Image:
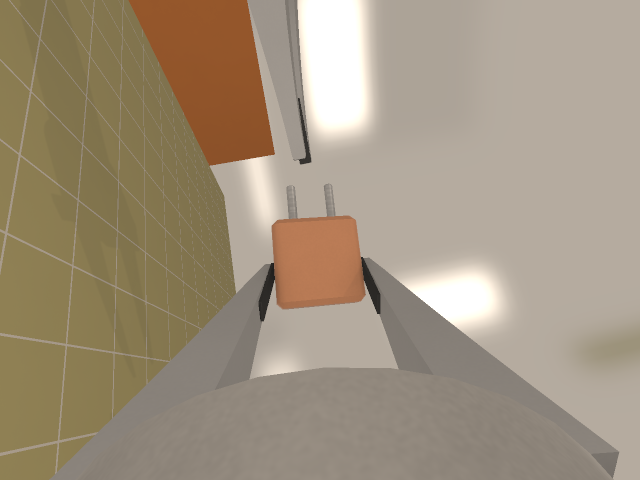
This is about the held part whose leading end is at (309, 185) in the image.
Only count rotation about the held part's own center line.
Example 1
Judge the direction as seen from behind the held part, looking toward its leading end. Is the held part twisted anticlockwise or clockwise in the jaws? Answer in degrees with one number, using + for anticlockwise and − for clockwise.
-7
